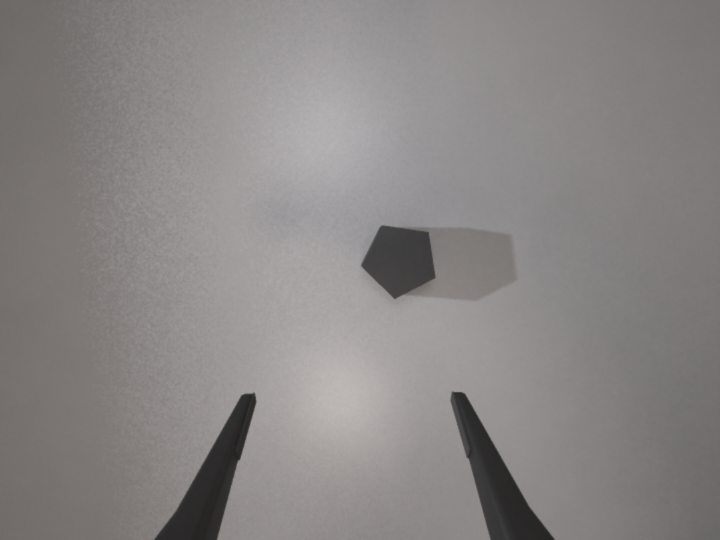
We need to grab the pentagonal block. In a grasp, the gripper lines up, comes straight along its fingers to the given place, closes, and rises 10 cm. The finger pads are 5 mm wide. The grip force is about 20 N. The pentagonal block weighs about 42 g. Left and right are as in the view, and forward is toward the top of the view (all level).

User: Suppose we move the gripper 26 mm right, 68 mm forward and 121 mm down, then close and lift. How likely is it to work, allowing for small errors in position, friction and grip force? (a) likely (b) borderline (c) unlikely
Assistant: a

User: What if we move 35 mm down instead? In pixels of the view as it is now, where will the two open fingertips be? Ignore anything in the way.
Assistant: (274, 368) and (432, 367)

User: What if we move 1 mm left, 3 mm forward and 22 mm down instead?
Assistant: (267, 369) and (437, 368)

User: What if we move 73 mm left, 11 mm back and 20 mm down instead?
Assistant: (107, 403) and (281, 402)

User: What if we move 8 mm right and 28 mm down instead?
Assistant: (287, 372) and (451, 371)

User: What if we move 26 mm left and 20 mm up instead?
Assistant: (167, 420) and (392, 418)

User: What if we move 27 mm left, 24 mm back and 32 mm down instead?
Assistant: (219, 417) and (380, 415)

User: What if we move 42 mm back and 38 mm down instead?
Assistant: (277, 446) and (430, 444)

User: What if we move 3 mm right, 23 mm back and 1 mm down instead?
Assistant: (265, 449) and (457, 448)
